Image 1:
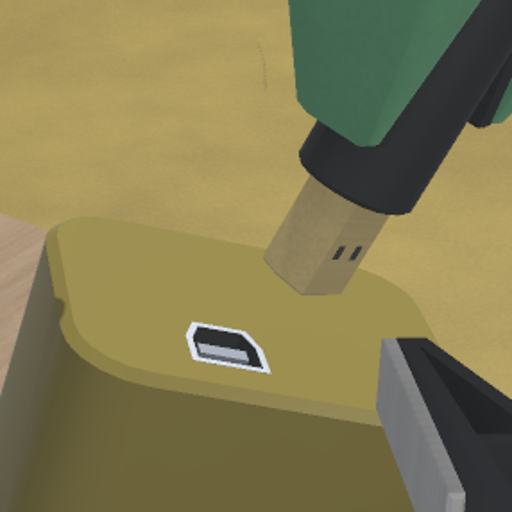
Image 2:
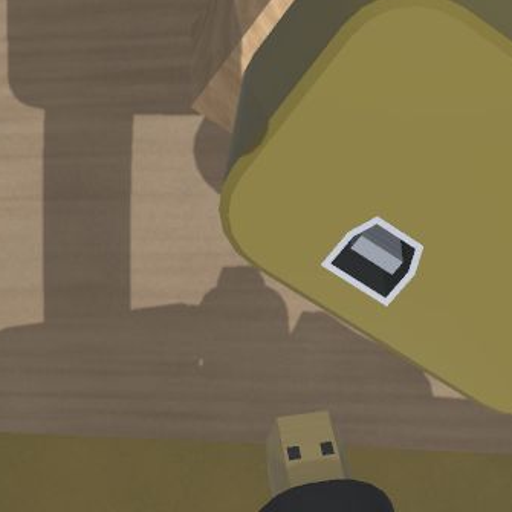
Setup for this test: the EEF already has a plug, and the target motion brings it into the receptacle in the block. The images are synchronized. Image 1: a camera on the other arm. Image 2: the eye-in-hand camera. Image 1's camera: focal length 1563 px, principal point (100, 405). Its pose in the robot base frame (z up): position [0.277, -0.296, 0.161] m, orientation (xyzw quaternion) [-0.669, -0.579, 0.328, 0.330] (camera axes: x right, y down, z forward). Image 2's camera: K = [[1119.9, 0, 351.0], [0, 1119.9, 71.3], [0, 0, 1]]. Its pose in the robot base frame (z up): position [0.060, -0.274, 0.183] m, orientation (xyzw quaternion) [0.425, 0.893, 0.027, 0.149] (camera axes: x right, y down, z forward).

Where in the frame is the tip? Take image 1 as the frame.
(297, 277)

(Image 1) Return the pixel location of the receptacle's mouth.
(225, 346)

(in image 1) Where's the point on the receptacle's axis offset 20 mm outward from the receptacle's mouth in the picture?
(277, 205)

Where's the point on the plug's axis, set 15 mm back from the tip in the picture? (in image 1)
(367, 161)

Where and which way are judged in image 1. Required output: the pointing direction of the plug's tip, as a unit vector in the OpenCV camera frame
[-0.44, 0.79, 0.43]

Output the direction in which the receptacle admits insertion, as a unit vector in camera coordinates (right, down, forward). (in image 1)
[-0.27, 0.81, 0.52]

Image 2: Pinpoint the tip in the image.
(302, 437)

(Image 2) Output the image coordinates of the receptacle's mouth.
(377, 258)

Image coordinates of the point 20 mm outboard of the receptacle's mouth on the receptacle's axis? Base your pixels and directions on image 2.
(384, 358)

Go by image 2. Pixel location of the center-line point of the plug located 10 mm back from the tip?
(317, 507)

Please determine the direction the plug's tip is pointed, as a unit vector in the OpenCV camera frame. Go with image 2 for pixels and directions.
[-0.20, -0.44, 0.88]

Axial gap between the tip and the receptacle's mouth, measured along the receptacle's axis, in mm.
18.4 mm

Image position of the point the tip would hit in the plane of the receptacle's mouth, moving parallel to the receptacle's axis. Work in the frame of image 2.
(305, 338)

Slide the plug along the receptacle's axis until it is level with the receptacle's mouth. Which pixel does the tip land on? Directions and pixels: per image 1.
(245, 412)

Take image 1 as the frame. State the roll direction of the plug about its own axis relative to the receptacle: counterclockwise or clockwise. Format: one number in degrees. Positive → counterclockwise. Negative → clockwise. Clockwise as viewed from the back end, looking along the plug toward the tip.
36.5

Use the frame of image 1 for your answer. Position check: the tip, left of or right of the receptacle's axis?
right

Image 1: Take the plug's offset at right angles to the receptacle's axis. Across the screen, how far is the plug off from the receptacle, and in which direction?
5.1 mm to the right

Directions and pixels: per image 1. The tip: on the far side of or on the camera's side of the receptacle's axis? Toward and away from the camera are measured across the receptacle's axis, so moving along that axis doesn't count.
camera's side

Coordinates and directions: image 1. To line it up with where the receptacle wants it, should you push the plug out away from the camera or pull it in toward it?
Push out

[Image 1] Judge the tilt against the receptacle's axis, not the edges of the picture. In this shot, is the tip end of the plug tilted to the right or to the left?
It's tilted to the left.

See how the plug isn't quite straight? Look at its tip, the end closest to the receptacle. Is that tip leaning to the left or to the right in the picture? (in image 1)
Left

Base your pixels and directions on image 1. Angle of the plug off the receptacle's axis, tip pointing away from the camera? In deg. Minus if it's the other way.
-6.4

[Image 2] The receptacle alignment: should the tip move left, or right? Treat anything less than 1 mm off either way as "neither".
right

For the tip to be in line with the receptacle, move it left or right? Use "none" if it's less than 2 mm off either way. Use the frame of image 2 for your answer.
right

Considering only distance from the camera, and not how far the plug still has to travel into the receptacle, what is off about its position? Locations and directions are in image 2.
It is too far from the camera
